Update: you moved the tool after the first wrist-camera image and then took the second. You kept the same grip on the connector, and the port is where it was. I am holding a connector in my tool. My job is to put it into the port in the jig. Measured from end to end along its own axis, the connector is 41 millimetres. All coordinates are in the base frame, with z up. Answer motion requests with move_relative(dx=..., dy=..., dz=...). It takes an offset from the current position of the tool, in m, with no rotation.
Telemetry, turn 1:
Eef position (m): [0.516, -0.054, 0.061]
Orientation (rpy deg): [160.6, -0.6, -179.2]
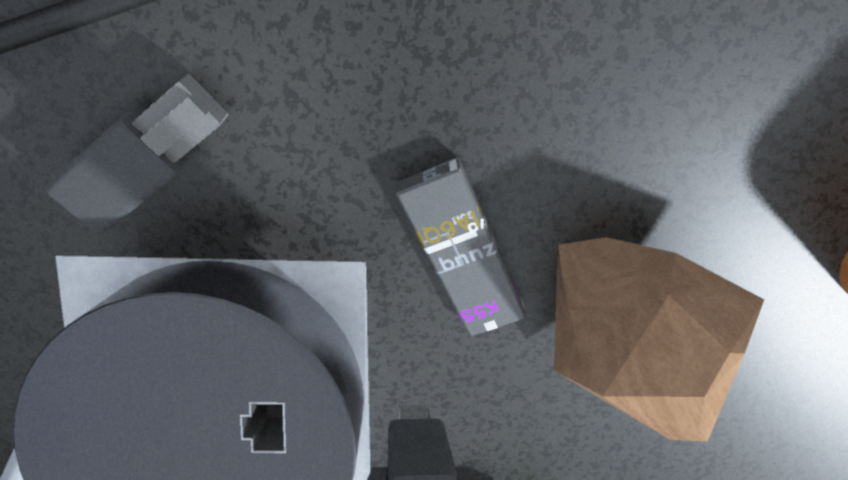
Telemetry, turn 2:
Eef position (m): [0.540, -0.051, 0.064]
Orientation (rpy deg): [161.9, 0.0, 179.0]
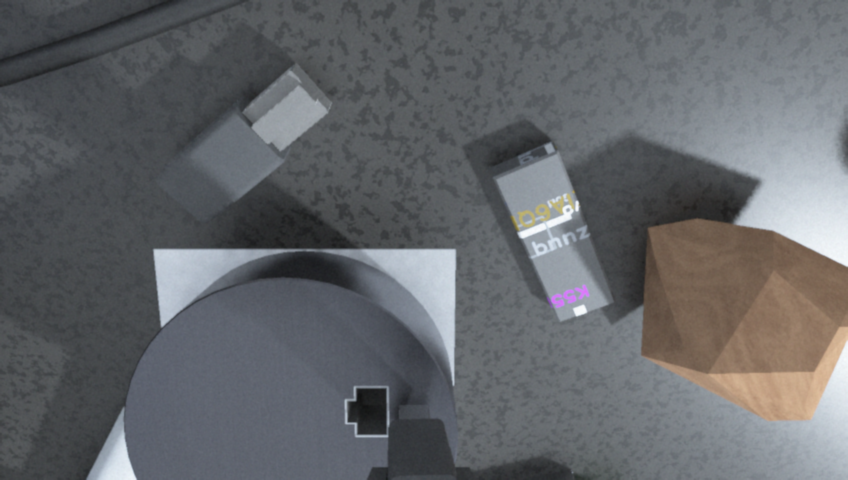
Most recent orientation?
[161.9, 0.0, 179.0]
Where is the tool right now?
[0.540, -0.051, 0.064]
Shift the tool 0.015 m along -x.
move_relative(dx=-0.015, dy=0.000, dz=0.000)
